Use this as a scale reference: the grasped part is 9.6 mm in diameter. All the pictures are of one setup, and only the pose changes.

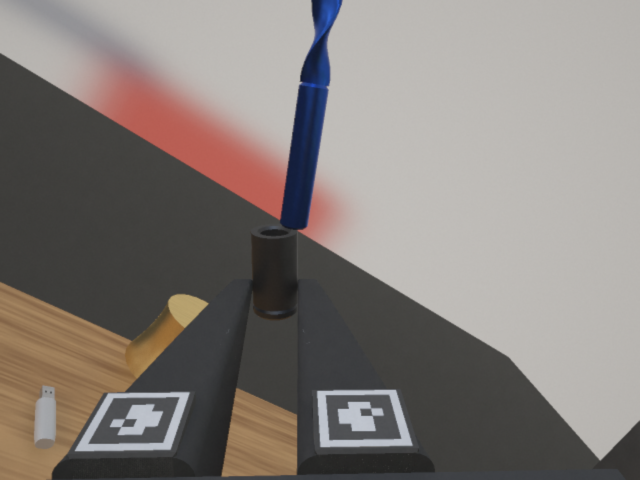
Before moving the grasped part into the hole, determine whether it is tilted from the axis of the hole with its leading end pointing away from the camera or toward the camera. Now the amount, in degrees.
Toward, 3°
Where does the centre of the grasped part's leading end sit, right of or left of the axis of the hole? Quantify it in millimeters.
Right, 6.5 mm
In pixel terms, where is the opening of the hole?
(274, 230)
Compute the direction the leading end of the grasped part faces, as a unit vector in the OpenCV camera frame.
[-0.16, 0.95, 0.27]

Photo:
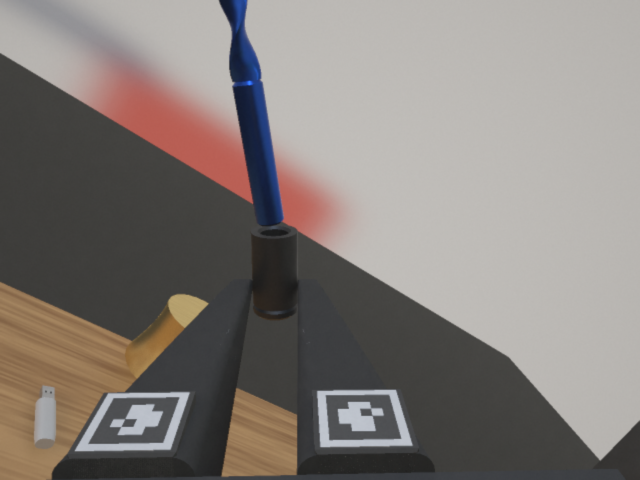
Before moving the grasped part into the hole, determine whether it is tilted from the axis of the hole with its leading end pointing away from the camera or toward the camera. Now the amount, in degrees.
Away, 2°
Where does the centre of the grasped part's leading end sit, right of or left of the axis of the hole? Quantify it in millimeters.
Left, 1.2 mm
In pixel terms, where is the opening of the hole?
(274, 230)
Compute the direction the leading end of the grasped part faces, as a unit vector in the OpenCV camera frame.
[0.12, 0.92, 0.37]

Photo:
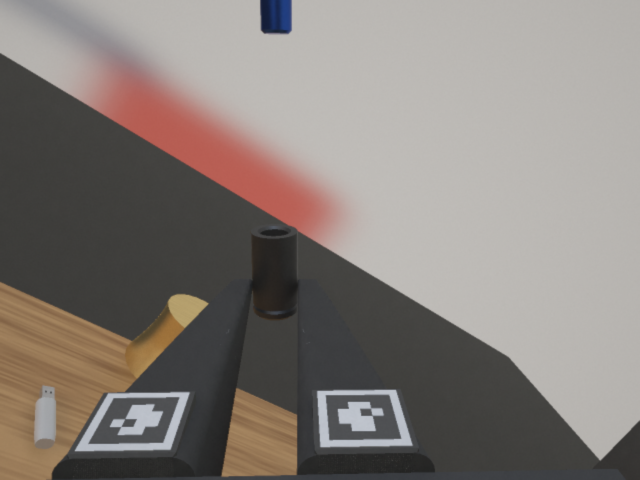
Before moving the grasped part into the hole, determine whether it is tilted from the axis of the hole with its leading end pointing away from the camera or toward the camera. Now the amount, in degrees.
0°
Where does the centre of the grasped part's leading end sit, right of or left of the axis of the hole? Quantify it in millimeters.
Right, 1.6 mm
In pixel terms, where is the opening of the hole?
(274, 230)
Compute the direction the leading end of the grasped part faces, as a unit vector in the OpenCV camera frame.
[-0.01, 0.95, 0.33]

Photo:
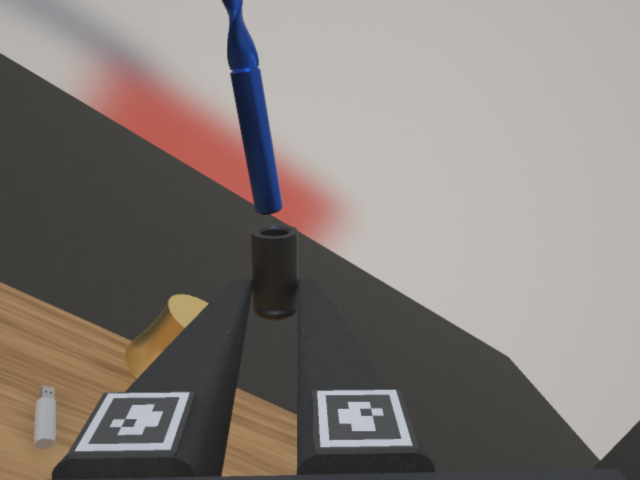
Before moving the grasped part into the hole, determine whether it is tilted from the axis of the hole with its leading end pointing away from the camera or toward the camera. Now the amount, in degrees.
Away, 1°
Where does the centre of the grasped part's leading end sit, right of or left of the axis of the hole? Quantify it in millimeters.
Left, 1.5 mm
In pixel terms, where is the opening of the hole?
(274, 230)
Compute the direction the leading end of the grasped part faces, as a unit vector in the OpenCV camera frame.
[0.13, 0.93, 0.35]

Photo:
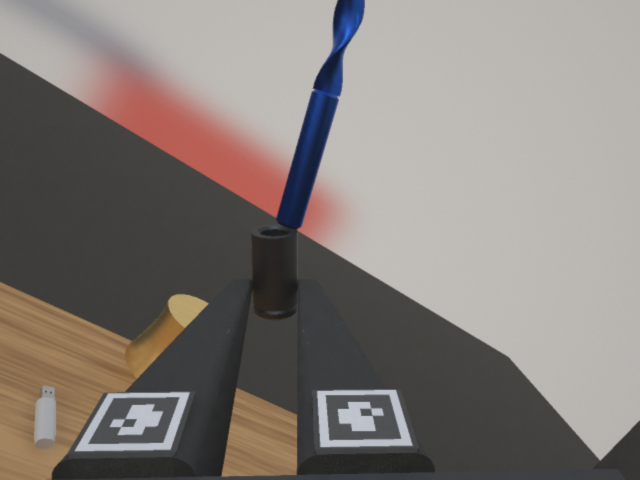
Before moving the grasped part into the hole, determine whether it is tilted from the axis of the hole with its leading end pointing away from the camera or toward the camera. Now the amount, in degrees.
Toward, 4°
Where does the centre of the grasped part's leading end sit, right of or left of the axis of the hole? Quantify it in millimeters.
Right, 4.9 mm
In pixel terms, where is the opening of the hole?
(274, 230)
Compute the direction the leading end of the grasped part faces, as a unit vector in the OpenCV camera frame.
[-0.28, 0.93, 0.23]

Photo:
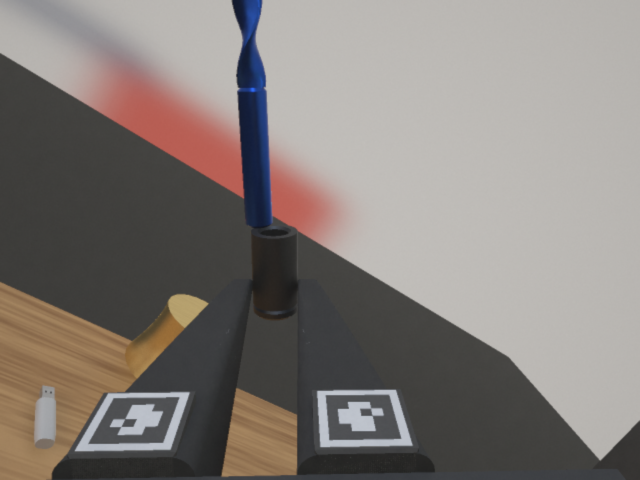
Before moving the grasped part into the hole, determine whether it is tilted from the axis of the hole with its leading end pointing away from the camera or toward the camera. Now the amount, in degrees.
0°
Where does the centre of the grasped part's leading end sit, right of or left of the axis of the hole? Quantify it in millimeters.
Left, 5.3 mm
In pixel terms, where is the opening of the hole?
(274, 230)
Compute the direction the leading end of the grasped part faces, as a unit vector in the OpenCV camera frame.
[0.01, 0.94, 0.33]
